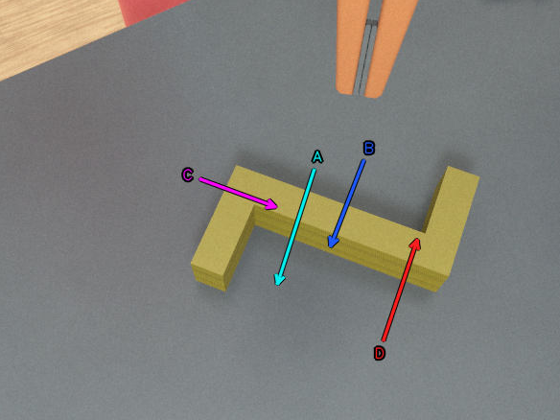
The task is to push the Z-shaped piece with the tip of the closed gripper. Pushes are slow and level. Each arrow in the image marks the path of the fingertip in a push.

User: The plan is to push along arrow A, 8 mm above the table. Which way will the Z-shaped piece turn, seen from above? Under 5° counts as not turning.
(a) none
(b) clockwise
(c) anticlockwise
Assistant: c
